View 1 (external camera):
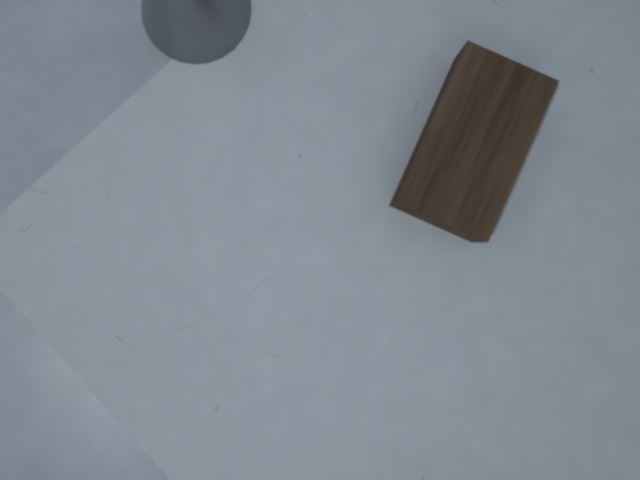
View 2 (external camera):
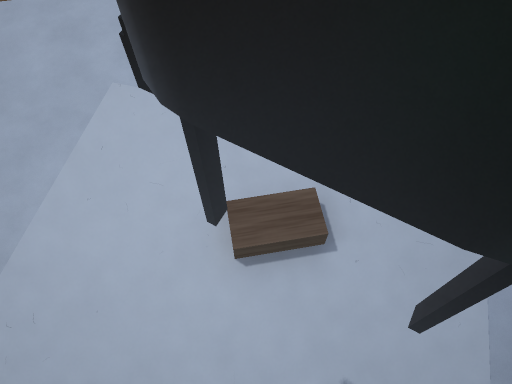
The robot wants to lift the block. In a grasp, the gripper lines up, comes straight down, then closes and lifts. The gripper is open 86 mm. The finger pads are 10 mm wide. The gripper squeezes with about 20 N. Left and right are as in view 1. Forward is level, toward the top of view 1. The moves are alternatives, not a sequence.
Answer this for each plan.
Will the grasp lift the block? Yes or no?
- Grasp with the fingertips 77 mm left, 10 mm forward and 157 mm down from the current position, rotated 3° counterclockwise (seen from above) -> No
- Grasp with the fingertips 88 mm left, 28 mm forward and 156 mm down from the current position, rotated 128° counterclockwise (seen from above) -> Yes
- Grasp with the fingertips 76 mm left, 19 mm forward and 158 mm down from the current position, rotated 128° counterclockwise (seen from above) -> Yes
